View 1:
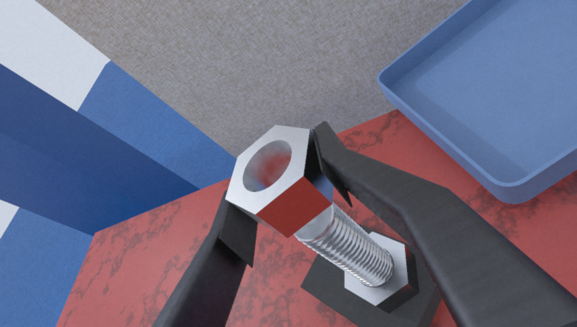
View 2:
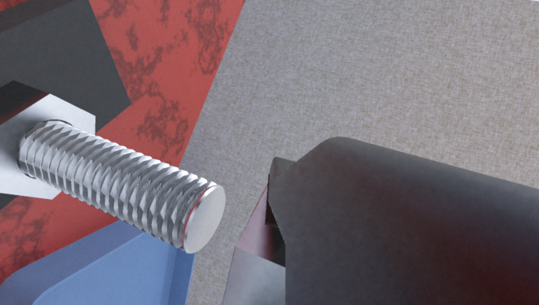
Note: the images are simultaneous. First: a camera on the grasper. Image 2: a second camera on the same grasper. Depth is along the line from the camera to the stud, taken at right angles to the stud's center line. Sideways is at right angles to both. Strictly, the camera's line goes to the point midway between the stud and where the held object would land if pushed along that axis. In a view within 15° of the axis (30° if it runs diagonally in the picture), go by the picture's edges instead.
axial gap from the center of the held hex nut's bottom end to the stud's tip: 15 mm
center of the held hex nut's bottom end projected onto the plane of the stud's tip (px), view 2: [212, 224]
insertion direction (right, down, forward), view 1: [0.57, 0.52, 0.64]
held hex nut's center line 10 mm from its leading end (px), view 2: [282, 254]
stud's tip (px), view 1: [310, 216]
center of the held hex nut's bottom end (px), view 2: [253, 242]
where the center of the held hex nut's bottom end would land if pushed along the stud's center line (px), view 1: [313, 206]

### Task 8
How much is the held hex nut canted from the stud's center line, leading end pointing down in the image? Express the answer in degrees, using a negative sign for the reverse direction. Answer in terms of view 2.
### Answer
2

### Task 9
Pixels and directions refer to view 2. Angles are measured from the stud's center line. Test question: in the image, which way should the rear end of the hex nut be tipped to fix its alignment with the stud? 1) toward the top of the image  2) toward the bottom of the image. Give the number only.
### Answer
2

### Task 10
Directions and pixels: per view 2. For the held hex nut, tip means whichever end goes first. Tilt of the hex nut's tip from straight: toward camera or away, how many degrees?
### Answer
Toward, 3°

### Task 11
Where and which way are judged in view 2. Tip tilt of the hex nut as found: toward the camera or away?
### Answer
As found, the tip is tilted 3° toward the camera.
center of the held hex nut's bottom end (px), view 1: [295, 191]

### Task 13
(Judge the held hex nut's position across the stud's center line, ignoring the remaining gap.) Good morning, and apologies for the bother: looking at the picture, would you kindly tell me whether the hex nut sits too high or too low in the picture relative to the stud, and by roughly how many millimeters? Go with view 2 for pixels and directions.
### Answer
Too low, by 1 mm

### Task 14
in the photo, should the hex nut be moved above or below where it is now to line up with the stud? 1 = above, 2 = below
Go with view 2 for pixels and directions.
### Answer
1
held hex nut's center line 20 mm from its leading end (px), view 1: [266, 165]
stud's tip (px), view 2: [207, 219]

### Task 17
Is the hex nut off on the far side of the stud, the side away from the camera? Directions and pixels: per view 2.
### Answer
Yes

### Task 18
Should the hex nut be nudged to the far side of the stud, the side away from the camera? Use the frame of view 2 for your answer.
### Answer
No
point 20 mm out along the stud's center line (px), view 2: [263, 244]
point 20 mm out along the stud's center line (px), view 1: [285, 197]
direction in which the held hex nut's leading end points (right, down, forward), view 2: [-0.92, -0.31, 0.23]

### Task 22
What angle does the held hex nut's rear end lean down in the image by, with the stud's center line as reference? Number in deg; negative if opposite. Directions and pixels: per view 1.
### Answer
-2
